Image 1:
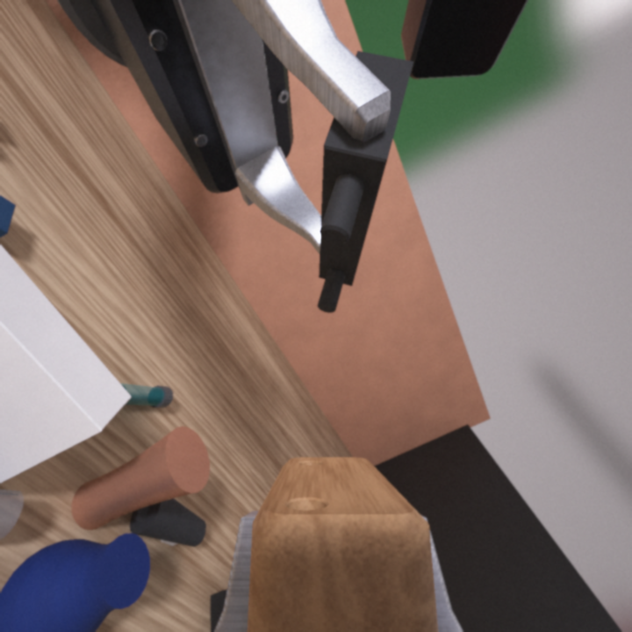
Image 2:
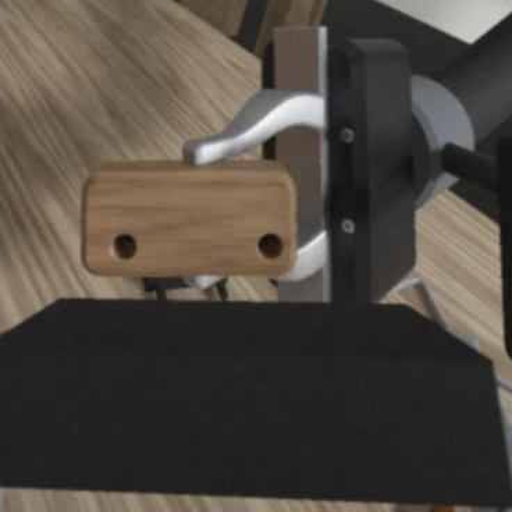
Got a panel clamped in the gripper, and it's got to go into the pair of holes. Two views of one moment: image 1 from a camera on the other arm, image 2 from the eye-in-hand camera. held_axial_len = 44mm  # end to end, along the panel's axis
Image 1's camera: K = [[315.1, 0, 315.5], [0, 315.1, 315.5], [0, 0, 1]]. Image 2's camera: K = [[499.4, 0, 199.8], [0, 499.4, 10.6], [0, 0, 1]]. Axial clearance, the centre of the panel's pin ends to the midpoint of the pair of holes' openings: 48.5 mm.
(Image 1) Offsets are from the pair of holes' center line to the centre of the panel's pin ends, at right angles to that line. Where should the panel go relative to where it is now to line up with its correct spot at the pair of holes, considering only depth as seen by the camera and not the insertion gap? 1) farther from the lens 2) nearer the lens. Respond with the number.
1
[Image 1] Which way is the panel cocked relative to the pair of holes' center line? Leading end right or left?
left
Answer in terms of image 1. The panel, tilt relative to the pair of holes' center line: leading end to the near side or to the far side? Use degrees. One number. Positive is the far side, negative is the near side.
-4
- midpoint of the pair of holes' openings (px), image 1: (309,477)
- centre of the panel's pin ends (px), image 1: (328,282)
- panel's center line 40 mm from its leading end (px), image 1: (362,168)
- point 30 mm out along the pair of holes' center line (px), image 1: (309,355)
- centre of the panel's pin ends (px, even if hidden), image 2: (230,322)
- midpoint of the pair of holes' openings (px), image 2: (196,246)
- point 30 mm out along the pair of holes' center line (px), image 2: (195,300)
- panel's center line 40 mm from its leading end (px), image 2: (229,409)
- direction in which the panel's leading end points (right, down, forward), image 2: [0.06, 0.33, 0.94]
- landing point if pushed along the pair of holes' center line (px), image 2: (220,228)
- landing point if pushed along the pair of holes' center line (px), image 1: (331,484)
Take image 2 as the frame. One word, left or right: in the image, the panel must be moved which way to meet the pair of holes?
left
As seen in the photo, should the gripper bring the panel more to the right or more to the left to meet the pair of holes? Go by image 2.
It should bring it more to the left.
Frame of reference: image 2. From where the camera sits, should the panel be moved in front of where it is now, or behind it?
behind
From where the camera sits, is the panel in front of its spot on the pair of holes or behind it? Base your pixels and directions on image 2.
in front
